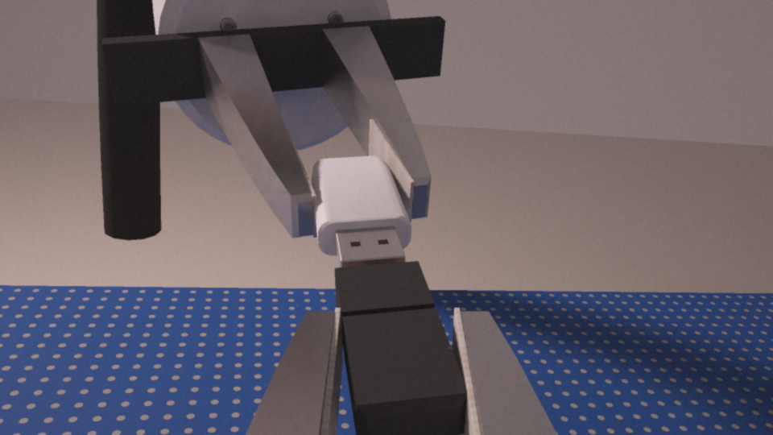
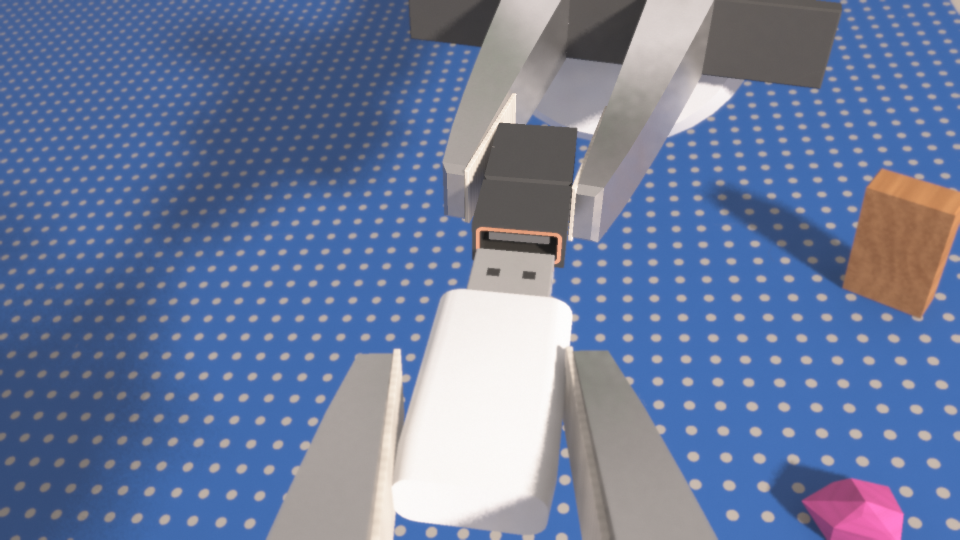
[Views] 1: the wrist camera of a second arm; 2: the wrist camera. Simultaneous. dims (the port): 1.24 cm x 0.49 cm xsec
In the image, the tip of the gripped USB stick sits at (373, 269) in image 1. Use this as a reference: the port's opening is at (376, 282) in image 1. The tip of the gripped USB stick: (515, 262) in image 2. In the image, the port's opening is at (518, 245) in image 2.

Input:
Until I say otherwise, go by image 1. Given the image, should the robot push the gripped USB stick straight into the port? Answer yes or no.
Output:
Yes. It's lined up and straight, so slide it straight in.
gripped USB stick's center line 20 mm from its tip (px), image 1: (360, 218)
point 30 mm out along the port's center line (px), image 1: (357, 206)
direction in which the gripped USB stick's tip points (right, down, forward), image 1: [0.15, 0.46, -0.88]
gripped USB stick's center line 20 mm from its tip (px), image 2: (498, 352)
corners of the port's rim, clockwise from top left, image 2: (479, 229), (558, 236), (556, 261), (479, 254)
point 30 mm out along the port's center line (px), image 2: (493, 381)
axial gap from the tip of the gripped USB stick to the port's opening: 4.3 mm
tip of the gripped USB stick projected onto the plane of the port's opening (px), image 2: (518, 245)
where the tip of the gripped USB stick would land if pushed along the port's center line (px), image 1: (376, 282)
